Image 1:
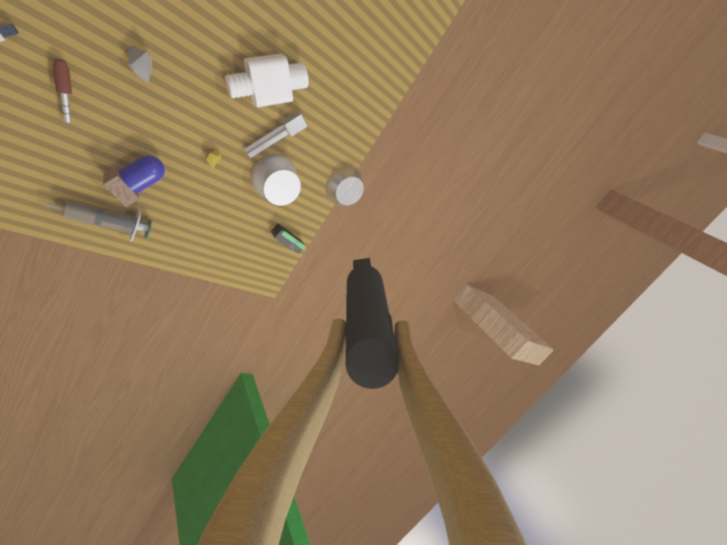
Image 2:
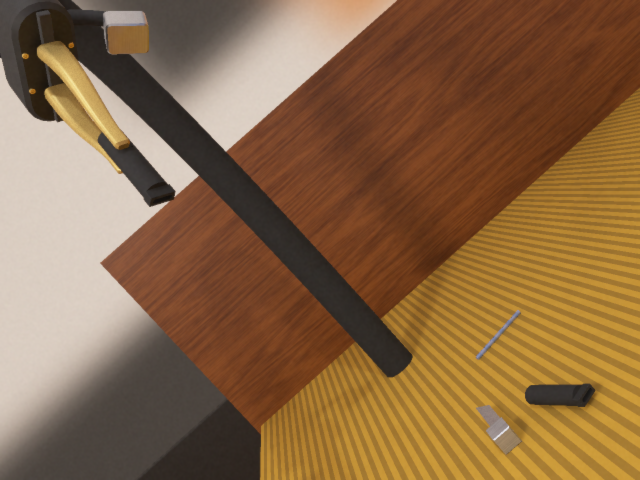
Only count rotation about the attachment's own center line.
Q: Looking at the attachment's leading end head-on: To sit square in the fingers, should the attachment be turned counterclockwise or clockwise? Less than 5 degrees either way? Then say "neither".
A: counterclockwise
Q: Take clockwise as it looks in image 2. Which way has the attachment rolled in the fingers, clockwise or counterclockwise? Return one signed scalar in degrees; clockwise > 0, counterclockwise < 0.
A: 9
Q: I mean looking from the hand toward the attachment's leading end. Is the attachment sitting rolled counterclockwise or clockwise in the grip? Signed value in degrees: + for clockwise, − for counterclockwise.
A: -9
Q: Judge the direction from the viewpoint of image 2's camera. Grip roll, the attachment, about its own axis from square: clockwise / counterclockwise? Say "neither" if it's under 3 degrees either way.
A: clockwise
